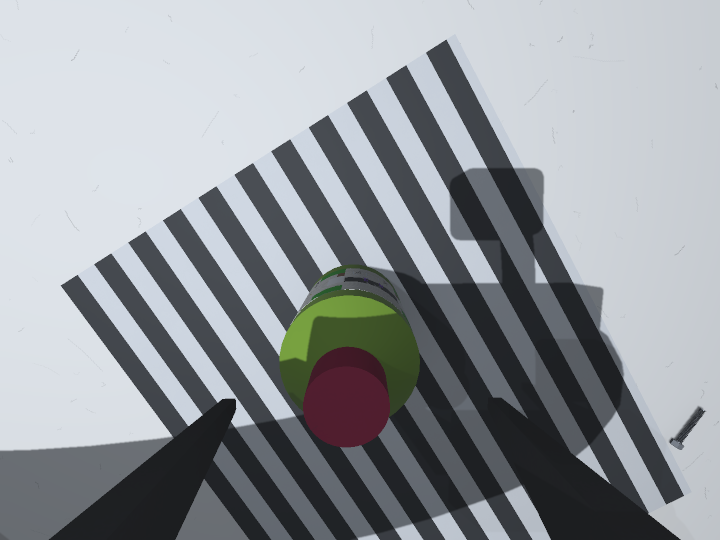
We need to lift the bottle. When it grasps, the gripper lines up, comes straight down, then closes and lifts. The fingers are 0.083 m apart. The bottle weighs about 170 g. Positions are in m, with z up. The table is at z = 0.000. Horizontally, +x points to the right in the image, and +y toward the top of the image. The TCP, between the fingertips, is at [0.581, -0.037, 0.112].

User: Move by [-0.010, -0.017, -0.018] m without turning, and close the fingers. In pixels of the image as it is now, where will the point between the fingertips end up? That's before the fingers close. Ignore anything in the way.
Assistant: [335, 420]

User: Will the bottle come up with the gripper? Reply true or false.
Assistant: false

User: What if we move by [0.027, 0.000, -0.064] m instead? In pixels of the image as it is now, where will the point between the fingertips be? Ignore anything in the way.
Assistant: [416, 337]

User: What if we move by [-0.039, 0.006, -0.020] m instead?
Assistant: [257, 363]

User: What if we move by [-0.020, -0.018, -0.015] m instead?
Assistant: [308, 426]

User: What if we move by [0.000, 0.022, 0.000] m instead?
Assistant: [361, 339]
